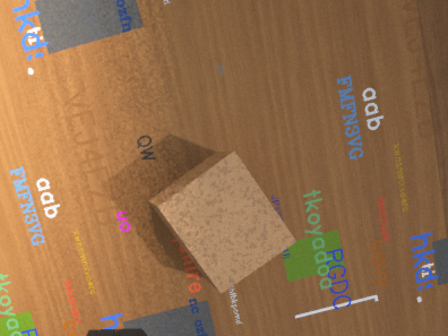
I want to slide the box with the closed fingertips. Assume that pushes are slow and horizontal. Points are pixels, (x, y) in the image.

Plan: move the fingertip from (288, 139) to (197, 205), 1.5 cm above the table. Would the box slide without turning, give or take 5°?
No.
